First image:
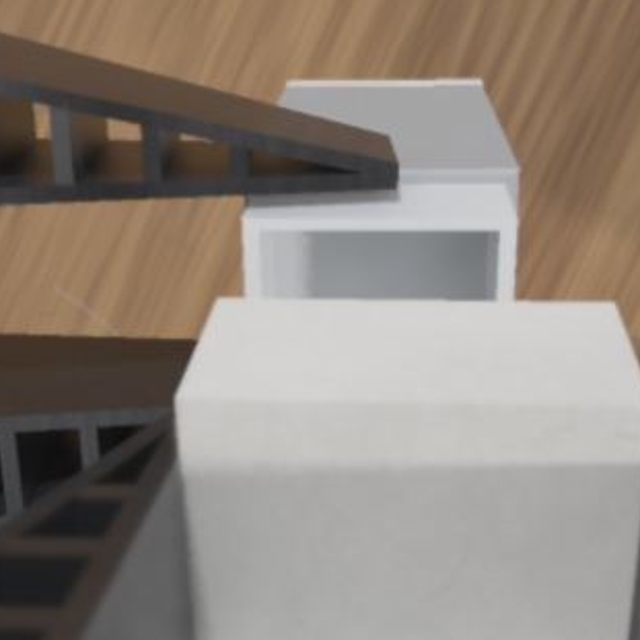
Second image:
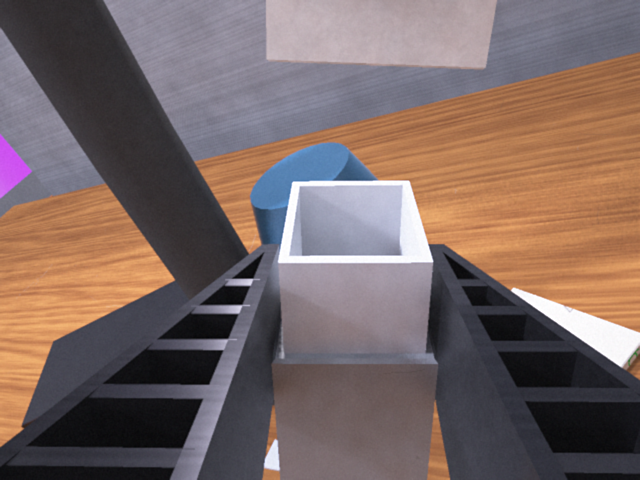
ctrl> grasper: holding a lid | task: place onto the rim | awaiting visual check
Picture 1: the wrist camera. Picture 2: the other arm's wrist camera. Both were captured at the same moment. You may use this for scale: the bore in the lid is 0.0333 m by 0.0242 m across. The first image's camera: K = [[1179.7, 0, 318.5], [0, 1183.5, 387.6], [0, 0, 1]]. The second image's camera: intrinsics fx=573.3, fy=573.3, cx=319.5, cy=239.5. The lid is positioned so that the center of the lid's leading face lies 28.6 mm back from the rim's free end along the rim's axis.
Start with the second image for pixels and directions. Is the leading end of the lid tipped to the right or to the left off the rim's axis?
Left
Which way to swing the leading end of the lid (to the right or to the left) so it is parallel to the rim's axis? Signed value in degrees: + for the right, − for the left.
3.0
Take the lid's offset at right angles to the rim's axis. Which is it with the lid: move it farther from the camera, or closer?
Move it closer to the camera, 4 mm.
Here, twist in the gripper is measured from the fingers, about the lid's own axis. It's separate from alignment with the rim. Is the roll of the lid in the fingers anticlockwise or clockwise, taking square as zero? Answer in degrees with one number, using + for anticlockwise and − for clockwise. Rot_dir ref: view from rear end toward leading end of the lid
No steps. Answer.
0.0
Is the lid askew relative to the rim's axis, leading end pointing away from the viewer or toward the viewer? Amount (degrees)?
1.3 degrees away
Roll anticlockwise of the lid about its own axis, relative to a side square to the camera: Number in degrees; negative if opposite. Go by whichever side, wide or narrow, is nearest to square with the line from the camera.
3.5
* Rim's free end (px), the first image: (378, 311)
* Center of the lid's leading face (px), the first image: (411, 430)
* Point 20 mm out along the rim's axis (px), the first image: (376, 375)
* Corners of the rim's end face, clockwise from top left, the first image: (242, 218), (517, 218), (508, 400), (249, 398)
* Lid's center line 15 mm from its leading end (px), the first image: (409, 511)
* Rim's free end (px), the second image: (352, 216)
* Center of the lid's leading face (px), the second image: (368, 39)
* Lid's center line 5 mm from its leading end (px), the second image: (371, 5)
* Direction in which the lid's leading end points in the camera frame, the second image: [-0.03, 0.87, 0.49]
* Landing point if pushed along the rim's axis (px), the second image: (365, 207)
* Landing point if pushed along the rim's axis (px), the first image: (407, 330)
